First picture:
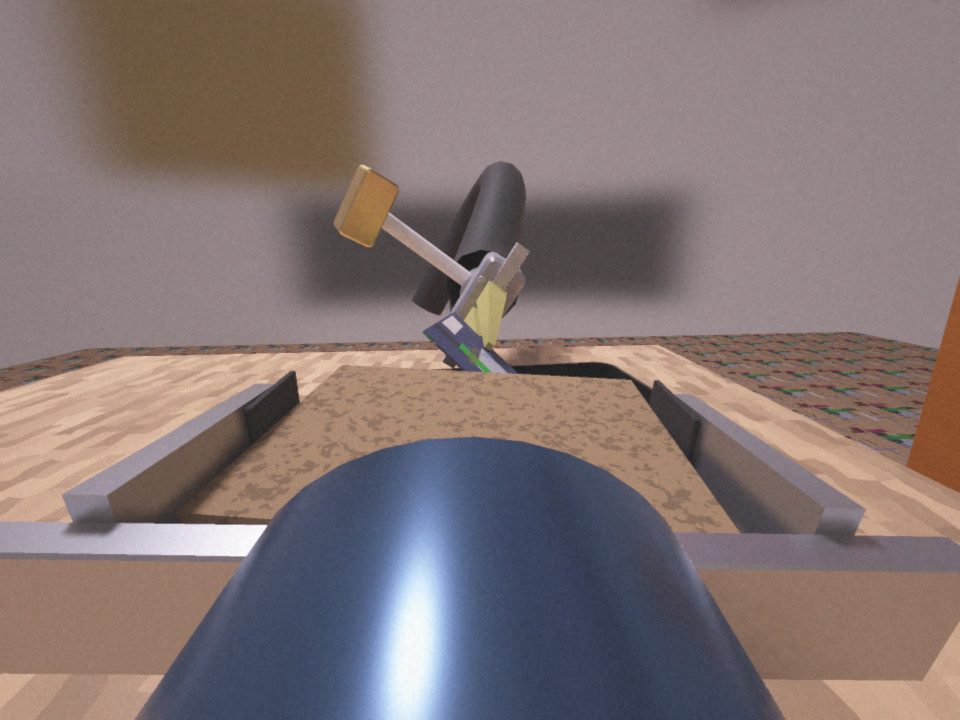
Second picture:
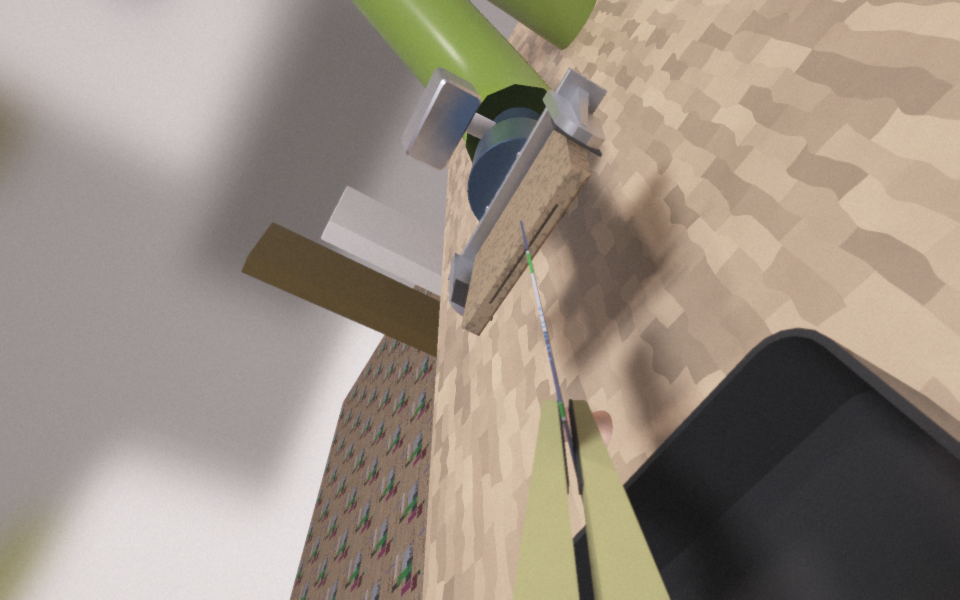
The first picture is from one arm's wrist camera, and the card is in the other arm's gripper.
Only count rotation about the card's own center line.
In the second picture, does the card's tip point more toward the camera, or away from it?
Away
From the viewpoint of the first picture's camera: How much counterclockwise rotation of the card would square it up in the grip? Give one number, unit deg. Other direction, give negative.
11.4
